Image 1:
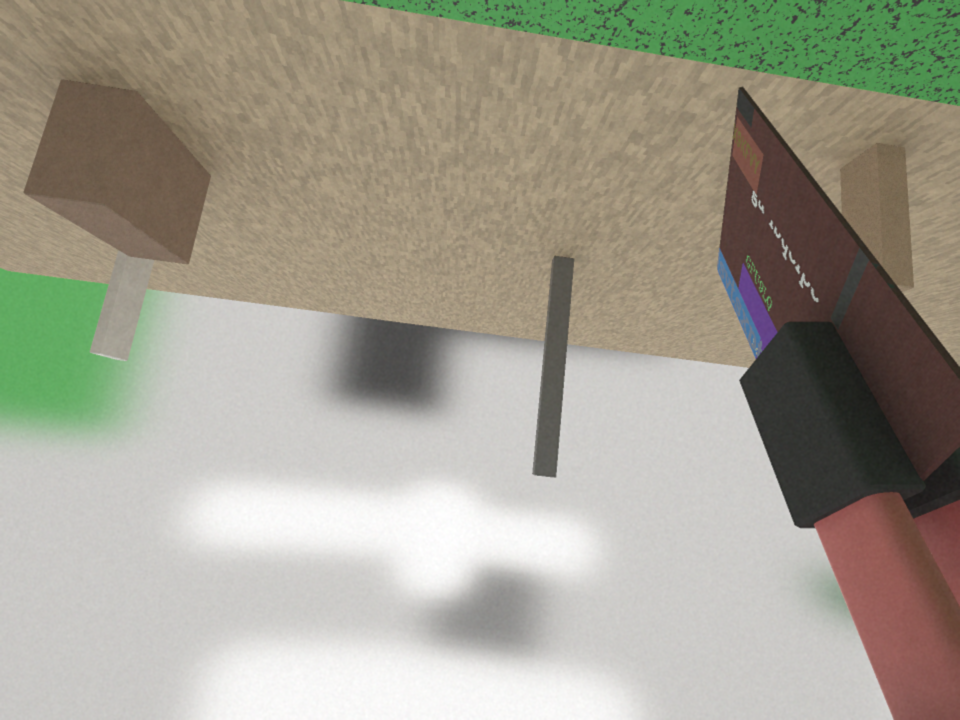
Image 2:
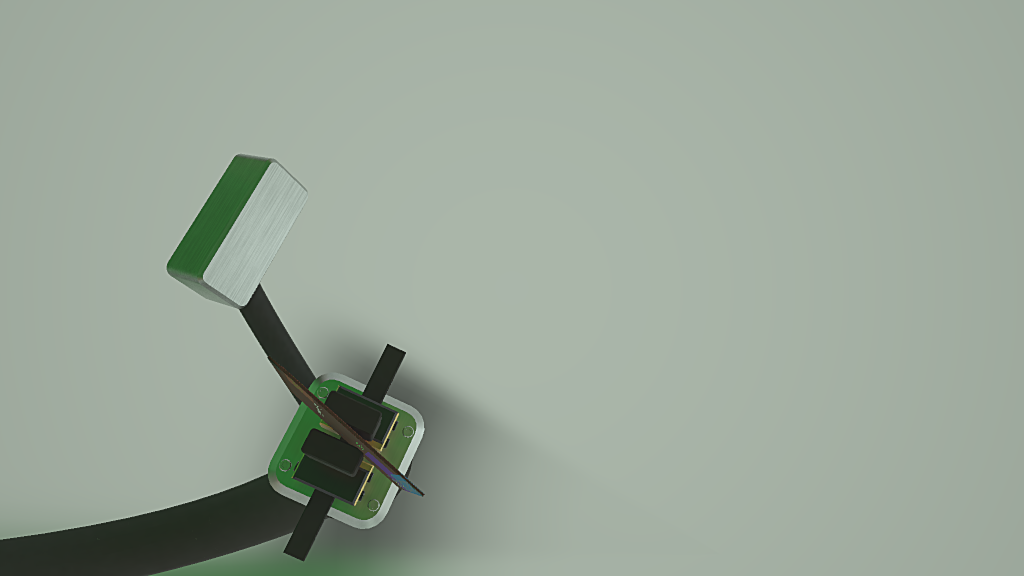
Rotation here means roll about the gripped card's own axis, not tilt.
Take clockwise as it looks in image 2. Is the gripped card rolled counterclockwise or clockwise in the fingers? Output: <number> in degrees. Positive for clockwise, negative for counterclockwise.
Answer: 16.5
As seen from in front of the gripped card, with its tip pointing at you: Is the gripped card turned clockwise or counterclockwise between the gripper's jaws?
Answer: Clockwise
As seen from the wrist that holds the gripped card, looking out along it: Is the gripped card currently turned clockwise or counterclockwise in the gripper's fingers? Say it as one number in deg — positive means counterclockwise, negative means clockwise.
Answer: 16.5
